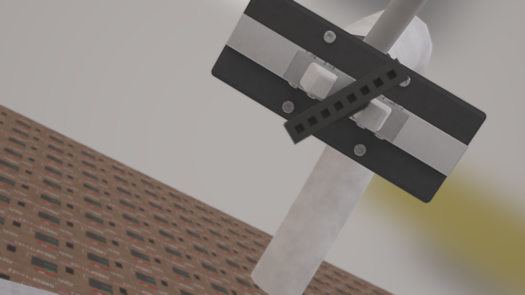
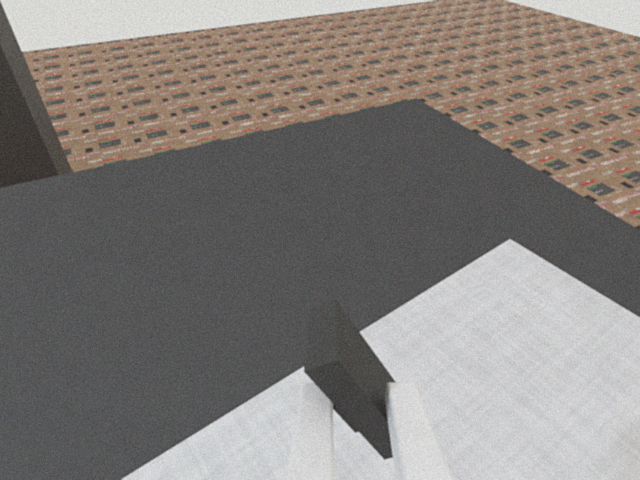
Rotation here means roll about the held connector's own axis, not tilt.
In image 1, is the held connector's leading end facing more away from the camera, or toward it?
Toward
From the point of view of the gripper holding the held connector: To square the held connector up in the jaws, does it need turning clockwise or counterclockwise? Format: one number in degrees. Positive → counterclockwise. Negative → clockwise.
-29
